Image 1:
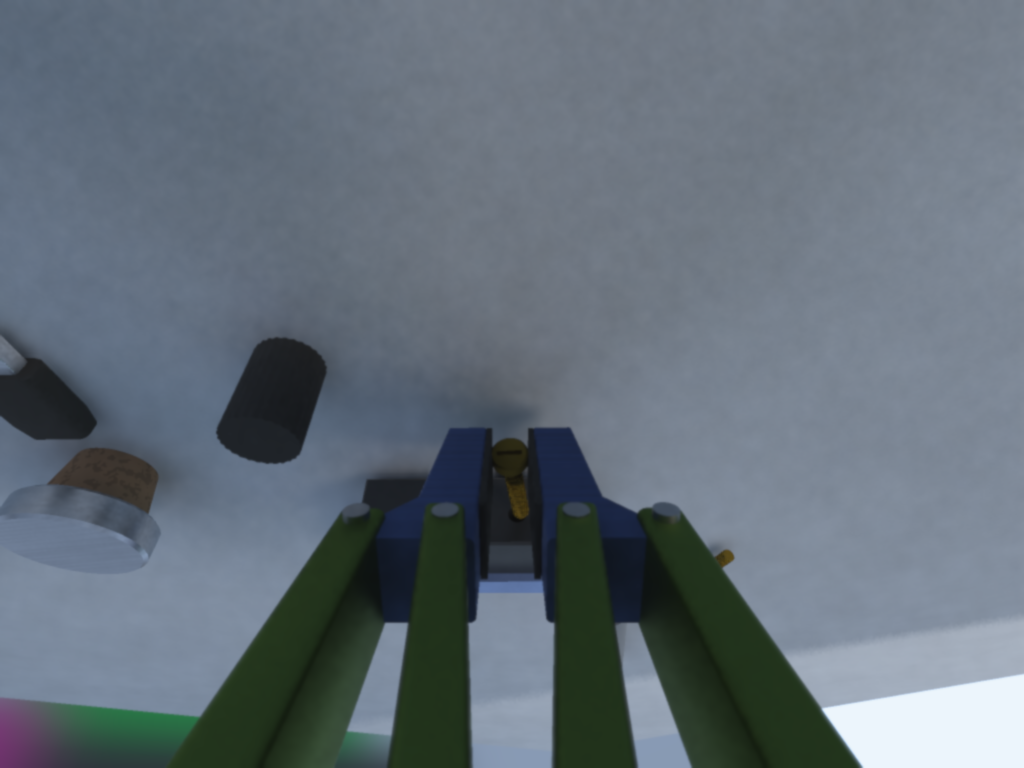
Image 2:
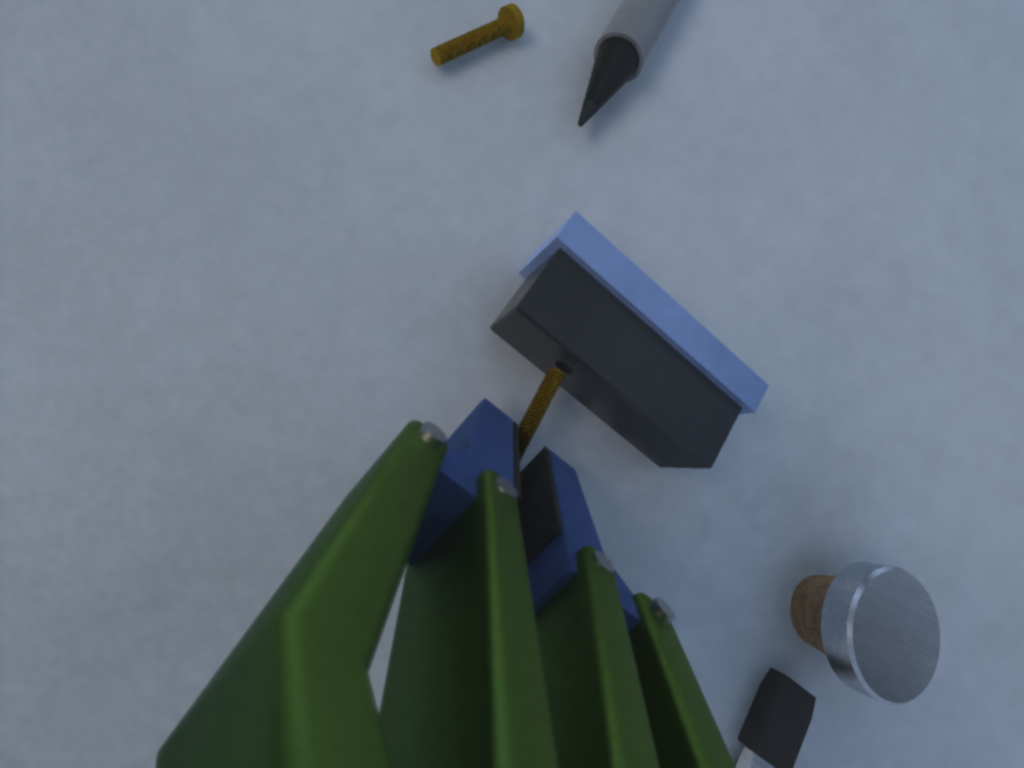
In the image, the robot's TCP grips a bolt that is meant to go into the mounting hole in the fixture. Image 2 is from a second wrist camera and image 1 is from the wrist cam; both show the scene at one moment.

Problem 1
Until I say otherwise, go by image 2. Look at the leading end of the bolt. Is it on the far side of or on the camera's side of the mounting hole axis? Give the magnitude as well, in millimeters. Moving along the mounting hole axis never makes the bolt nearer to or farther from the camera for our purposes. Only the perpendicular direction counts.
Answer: Camera's side, 0.7 mm
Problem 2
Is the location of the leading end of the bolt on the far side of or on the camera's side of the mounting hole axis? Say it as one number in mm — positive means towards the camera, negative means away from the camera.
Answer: 0.7
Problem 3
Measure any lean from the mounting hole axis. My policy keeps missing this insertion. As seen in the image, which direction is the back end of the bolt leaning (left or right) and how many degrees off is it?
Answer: Right, 6 degrees
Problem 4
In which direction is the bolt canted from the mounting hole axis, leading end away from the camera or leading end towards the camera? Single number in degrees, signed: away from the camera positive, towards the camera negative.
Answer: 1
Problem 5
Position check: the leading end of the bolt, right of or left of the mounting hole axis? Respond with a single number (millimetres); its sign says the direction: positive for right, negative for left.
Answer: -0.9
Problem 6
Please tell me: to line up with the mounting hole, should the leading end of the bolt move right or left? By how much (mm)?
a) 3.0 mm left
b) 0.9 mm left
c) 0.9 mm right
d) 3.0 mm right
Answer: c
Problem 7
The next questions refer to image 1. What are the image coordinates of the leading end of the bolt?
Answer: (520, 511)
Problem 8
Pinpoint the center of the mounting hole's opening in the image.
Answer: (517, 514)
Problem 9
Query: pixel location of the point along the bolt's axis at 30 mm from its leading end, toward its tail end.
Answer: (510, 458)
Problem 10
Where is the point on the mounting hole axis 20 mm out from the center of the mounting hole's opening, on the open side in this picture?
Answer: (516, 479)
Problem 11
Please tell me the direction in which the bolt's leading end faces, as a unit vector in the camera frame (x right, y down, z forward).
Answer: [0.12, 0.63, 0.77]
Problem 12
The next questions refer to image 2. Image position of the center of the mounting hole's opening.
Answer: (563, 367)
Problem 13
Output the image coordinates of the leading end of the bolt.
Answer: (556, 372)
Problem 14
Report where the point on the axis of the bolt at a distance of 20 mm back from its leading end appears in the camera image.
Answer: (523, 435)
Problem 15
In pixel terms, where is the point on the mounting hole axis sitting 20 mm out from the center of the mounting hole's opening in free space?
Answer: (525, 426)
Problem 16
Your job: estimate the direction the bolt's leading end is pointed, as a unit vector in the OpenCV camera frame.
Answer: [0.46, -0.82, 0.33]
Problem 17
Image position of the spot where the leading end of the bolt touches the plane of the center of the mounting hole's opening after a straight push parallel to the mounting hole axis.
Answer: (561, 365)
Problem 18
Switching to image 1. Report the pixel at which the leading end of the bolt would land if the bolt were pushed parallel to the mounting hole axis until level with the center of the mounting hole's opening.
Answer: (520, 515)
